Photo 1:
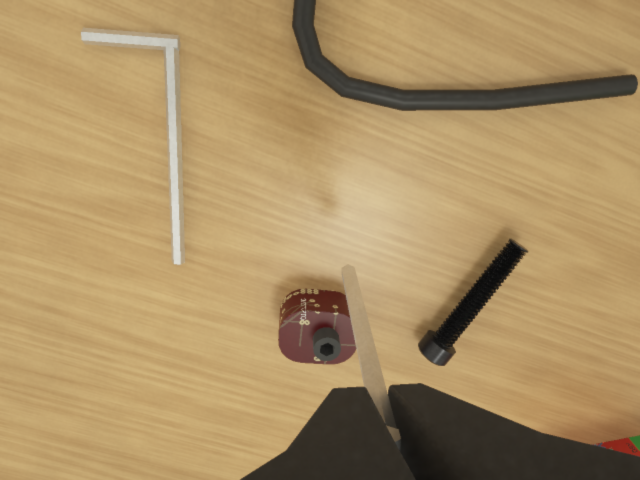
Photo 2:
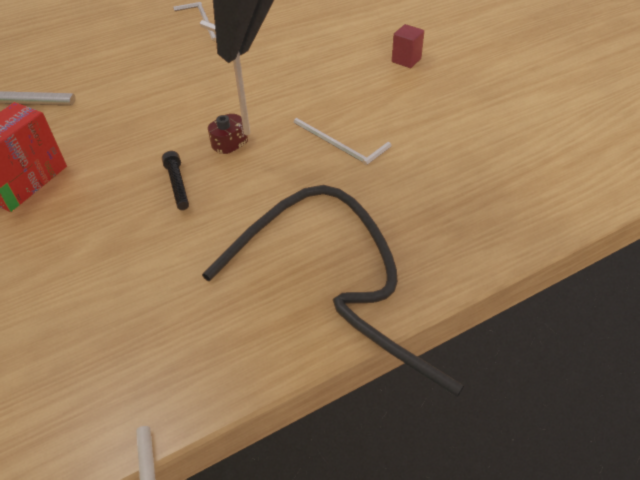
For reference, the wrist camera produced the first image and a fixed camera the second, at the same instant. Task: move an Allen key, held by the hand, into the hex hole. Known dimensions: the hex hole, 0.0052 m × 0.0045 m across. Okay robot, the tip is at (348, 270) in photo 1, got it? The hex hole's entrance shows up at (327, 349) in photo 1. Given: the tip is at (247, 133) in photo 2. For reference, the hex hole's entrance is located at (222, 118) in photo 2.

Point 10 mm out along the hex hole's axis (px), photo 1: (329, 368)
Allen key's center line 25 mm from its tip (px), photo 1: (357, 313)
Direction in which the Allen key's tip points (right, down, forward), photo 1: [-0.06, -0.37, 0.93]
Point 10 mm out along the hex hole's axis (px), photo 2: (220, 106)
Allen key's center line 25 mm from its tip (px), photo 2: (242, 101)
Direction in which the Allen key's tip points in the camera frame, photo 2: [0.02, 0.67, 0.74]
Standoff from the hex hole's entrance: 5 mm
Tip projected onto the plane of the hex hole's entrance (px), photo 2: (248, 139)
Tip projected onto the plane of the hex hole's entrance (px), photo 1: (346, 263)
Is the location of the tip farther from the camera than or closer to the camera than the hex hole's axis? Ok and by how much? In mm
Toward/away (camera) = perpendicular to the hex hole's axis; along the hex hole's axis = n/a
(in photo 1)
29 mm closer
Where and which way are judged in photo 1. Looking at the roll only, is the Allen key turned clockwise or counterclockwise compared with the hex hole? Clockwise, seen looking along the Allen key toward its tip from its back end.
Counterclockwise
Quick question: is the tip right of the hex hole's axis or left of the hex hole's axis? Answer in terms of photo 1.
Right
